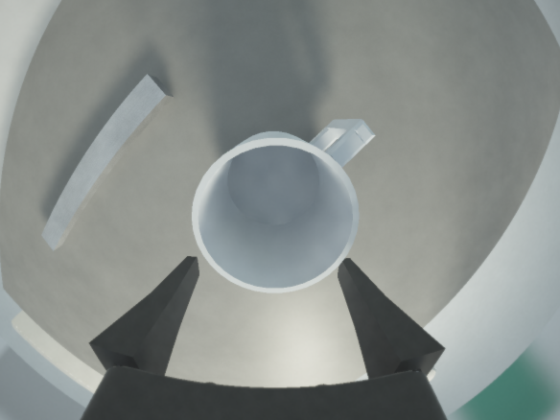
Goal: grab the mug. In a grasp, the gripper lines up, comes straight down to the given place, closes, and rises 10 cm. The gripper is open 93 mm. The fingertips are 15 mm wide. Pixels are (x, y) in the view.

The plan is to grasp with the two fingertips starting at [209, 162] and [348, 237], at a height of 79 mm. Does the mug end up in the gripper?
Yes
